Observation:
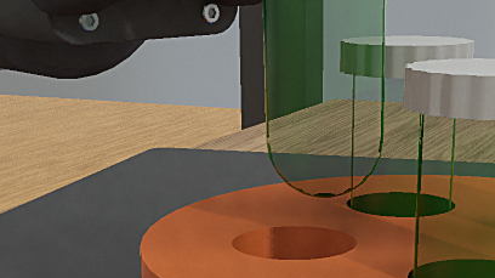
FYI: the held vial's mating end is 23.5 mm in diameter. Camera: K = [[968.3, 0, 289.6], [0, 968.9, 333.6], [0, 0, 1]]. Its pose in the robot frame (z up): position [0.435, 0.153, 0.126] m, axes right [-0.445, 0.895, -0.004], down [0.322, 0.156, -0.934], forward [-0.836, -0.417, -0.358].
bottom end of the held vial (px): (324, 195)
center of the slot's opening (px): (294, 242)
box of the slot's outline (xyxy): [231, 226, 356, 260]
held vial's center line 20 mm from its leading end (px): (324, 95)
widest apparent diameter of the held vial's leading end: 23 px
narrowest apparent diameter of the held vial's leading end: 5 px
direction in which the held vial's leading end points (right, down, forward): [0.02, 0.93, 0.37]
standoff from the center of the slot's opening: 8.4 mm
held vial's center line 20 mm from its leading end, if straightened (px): (325, 95)
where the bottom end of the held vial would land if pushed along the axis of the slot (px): (324, 235)
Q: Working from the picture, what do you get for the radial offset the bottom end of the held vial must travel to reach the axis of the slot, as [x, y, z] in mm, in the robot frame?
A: [7.5, -3.3, 0.0]
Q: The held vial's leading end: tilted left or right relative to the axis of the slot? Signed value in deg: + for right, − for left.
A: 1
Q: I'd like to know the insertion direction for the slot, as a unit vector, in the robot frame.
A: [0.00, 0.00, -1.00]
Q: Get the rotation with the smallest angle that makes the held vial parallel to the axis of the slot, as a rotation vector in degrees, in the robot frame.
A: [0, -1, 0]
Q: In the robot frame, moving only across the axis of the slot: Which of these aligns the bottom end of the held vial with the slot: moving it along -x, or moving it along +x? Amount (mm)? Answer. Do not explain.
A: 7.5 mm +x
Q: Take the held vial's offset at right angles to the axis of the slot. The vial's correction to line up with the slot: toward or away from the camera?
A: Toward
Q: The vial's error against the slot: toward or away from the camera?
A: Away
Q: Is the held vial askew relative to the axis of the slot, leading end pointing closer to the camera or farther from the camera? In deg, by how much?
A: 1° farther
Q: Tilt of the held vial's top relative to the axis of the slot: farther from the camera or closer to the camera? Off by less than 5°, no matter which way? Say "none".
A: none
